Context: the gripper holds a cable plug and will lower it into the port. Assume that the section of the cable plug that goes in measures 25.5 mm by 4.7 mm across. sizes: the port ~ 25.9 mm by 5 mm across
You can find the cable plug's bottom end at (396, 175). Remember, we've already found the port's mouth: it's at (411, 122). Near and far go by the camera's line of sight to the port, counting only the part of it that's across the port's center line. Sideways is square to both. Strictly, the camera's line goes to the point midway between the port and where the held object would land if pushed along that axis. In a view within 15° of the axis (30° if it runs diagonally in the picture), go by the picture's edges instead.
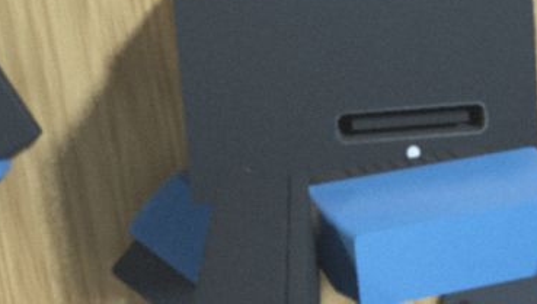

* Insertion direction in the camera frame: [0.00, -0.11, 0.99]
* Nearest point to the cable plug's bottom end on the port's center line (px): (438, 184)
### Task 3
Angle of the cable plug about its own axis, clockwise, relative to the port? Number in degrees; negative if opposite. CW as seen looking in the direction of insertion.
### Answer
-1
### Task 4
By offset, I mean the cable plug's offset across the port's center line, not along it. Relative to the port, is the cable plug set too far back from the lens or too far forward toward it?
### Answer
Too far forward toward the lens, 3 mm.
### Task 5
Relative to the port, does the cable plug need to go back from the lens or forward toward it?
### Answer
Back from the lens, 3 mm.
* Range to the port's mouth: 17.5 cm
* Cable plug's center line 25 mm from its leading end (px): (463, 234)
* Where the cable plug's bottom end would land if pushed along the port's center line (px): (376, 115)
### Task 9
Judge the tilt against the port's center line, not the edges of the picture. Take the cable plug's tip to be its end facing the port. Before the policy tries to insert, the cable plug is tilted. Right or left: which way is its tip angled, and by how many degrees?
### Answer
Left, 12 degrees
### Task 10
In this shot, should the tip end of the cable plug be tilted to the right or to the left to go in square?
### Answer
It should be tilted to the right.
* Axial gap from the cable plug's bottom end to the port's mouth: 31 mm
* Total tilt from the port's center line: 12°
